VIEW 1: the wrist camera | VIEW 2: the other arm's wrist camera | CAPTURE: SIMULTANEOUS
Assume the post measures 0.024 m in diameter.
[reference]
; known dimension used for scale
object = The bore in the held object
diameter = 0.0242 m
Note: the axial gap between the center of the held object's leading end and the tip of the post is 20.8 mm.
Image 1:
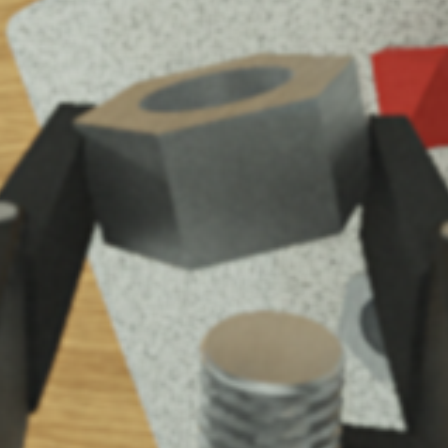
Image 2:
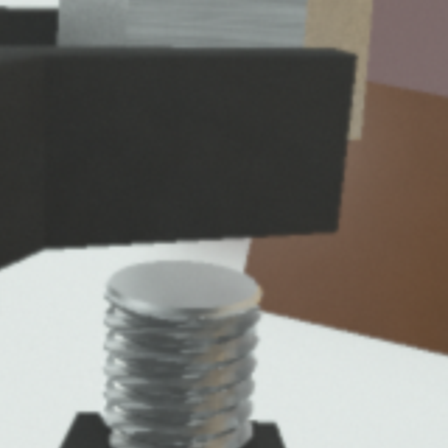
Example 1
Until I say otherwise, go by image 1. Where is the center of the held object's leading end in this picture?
(241, 212)

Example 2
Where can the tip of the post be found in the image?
(272, 345)

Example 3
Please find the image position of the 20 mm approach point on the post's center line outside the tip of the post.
(279, 231)

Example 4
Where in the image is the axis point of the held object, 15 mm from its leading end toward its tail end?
(222, 121)

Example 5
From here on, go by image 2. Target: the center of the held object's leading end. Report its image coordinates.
(207, 131)

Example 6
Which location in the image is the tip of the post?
(183, 282)

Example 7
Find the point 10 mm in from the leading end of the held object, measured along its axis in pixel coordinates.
(211, 60)

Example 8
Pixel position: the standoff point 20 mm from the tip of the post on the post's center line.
(190, 146)

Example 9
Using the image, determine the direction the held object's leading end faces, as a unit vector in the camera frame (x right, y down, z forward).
[-0.06, 0.98, 0.17]

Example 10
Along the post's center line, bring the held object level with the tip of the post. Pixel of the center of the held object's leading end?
(199, 269)

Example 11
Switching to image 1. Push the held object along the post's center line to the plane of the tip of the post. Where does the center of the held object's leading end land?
(236, 329)

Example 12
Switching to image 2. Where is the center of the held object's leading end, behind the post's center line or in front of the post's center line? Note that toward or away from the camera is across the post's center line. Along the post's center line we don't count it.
behind

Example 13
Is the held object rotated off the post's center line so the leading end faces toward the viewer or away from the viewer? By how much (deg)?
14.2° toward

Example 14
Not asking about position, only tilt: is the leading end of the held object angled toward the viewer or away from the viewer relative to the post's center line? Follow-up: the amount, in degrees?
14.2° toward

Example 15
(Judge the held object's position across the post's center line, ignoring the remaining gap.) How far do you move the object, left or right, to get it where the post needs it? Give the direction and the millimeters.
2 mm left

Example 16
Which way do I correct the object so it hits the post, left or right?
left
